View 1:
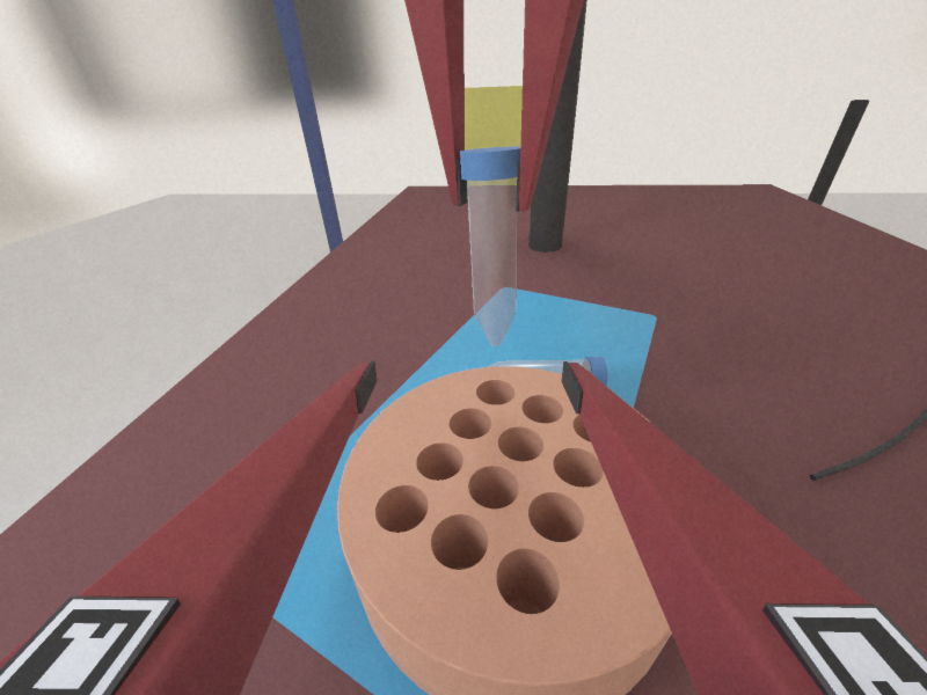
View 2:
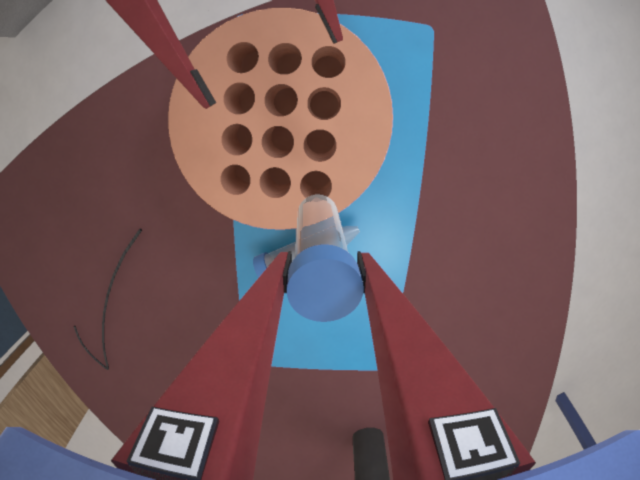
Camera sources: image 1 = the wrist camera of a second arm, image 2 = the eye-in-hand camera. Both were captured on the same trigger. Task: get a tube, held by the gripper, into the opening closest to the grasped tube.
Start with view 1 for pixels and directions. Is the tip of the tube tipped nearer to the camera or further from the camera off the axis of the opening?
nearer
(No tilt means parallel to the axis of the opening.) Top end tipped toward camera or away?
away
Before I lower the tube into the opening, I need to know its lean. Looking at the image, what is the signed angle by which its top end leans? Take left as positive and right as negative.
2°
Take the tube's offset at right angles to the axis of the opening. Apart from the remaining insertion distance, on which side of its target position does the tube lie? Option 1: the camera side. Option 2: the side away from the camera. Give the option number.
2
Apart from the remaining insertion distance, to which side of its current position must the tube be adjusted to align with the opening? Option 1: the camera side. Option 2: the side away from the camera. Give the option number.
1
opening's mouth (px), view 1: (495, 391)
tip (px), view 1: (495, 344)
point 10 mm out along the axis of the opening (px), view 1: (495, 381)
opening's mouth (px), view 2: (316, 186)
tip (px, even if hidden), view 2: (316, 201)
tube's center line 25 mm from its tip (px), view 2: (317, 213)
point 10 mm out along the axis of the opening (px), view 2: (315, 189)
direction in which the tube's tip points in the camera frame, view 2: [-0.04, -0.44, 0.90]
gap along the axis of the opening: 40.0 mm
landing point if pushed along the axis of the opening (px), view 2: (317, 189)
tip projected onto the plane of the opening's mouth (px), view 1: (495, 389)
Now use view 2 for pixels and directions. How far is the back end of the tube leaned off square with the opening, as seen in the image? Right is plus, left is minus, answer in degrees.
3°
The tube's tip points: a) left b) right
a
